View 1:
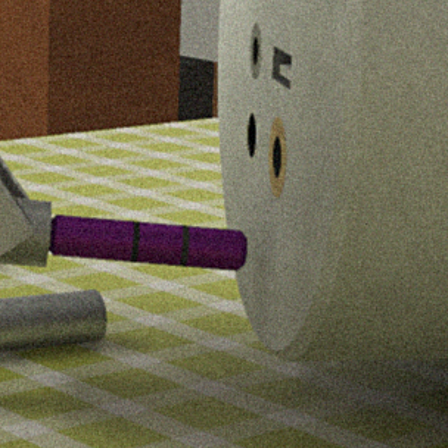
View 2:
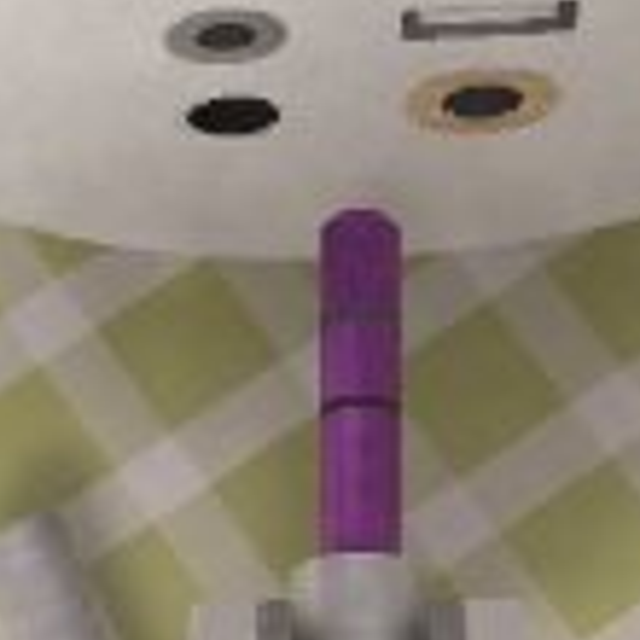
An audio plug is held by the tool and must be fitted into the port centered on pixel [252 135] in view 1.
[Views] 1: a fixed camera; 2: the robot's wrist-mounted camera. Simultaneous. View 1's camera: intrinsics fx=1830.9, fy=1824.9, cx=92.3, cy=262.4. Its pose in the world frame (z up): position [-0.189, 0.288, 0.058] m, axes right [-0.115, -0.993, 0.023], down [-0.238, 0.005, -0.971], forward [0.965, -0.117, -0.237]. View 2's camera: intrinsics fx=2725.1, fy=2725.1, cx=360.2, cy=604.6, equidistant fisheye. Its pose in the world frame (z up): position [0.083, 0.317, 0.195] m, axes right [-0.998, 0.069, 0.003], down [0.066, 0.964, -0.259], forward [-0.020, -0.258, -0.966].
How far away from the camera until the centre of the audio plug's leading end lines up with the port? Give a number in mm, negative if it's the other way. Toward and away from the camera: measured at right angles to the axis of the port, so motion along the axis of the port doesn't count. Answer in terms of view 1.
5.9
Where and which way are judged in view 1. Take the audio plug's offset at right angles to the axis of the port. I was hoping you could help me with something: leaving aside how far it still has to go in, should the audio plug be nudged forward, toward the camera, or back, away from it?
back
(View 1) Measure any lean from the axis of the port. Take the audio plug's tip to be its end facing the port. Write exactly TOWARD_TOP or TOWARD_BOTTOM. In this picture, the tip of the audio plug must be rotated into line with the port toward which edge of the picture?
TOWARD_TOP
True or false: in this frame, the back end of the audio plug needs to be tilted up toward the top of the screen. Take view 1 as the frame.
False
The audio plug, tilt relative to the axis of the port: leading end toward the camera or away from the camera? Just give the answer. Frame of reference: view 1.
Toward
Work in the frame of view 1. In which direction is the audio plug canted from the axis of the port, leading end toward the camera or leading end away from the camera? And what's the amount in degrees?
3 deg toward
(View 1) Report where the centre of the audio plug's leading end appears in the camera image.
(245, 251)
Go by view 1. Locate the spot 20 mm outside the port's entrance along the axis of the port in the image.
(124, 135)
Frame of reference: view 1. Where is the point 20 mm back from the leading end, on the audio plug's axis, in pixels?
(114, 240)
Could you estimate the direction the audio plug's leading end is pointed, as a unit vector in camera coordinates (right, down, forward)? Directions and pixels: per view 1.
[0.99, 0.08, 0.07]
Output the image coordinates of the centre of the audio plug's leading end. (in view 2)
(360, 221)
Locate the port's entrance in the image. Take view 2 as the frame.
(233, 116)
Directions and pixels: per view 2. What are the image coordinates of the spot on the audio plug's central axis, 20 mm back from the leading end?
(360, 452)
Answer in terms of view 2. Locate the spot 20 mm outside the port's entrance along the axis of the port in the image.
(248, 367)
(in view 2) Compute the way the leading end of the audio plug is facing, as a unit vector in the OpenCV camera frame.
[0.00, -0.94, 0.33]
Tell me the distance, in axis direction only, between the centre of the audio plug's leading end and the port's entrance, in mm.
2.2
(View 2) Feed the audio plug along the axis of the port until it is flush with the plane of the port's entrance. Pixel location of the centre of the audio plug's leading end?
(358, 195)
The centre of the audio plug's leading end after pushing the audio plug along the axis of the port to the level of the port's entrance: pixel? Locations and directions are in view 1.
(259, 251)
